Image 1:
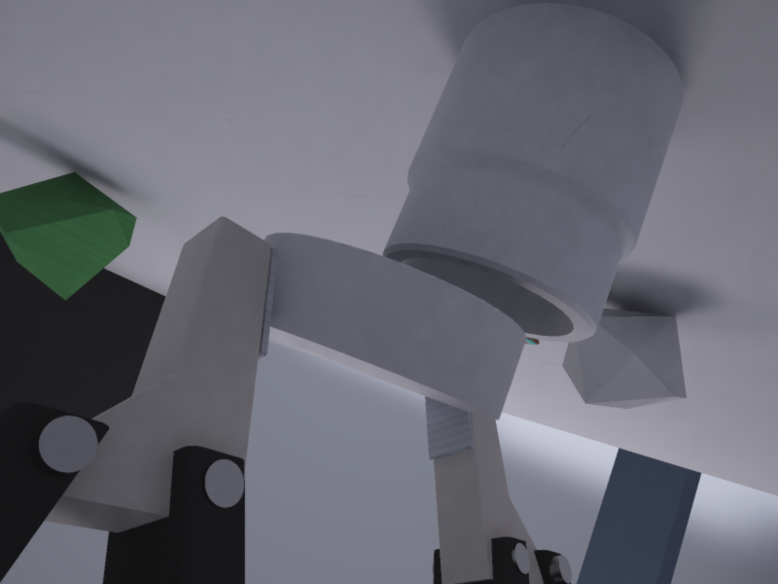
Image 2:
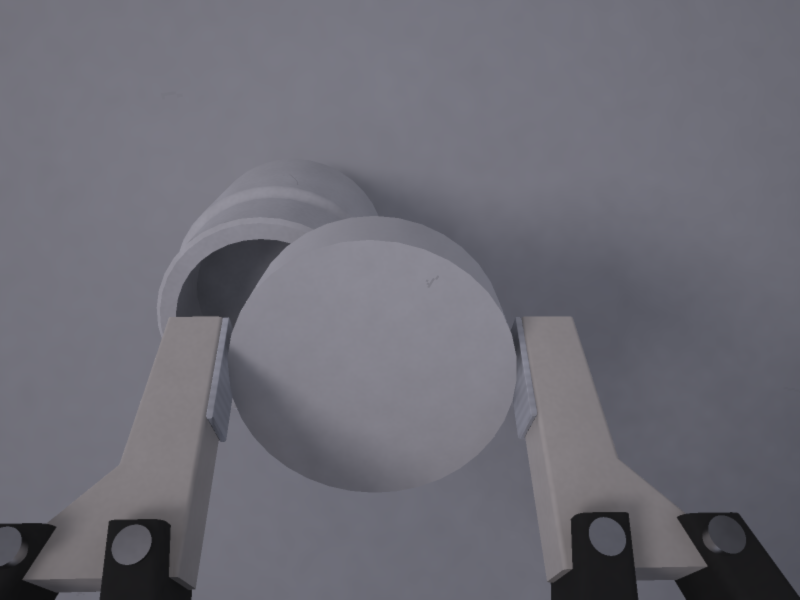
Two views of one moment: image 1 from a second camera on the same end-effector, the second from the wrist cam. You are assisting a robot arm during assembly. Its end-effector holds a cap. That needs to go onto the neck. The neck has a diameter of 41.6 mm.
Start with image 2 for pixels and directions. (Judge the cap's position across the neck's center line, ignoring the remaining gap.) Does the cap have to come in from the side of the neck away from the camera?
No

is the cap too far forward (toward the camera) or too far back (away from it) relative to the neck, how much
too far forward, 5 mm

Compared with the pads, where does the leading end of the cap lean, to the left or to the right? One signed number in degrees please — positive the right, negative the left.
2
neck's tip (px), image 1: x=482, y=299
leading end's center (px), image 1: x=393, y=292
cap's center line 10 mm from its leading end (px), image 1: x=371, y=349
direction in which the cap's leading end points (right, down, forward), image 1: [0.36, -0.92, 0.17]
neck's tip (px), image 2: x=268, y=325
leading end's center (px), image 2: x=375, y=339
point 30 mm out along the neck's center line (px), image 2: x=234, y=418
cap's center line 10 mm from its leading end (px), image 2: x=373, y=367
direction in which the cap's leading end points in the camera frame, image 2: [0.00, -0.39, 0.92]
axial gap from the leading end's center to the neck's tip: 8 mm
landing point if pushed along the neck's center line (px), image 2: x=375, y=320
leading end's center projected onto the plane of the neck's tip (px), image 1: x=412, y=249
